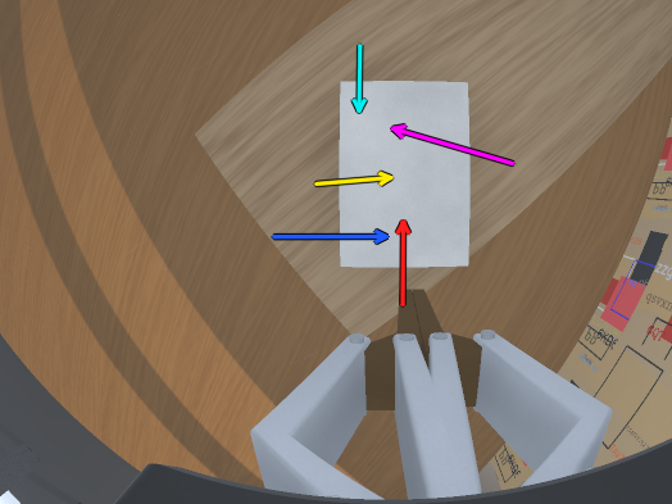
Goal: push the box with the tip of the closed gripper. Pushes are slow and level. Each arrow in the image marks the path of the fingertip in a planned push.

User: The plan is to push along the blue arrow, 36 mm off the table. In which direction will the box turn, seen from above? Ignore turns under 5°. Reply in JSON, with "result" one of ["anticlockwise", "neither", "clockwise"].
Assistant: {"result": "anticlockwise"}
